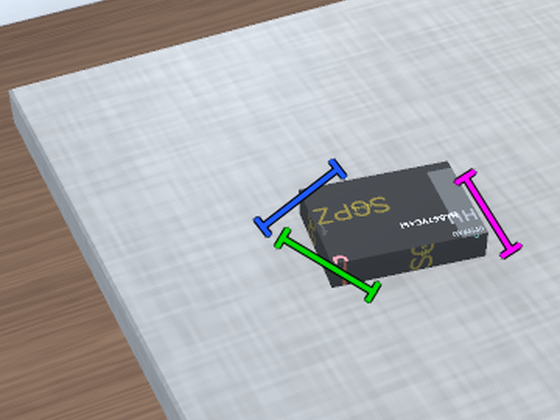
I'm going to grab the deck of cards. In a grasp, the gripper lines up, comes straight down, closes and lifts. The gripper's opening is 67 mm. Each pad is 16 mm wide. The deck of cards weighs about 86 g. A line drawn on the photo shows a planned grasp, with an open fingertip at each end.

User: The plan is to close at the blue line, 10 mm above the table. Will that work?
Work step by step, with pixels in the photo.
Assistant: Open fingertips: [262, 226] and [337, 169]
Way in: clear.
The fingers overlap it by 9 mm from their tips.
They meet a corner or a slope.
That's too steep for friction to hold.
Answer: No.
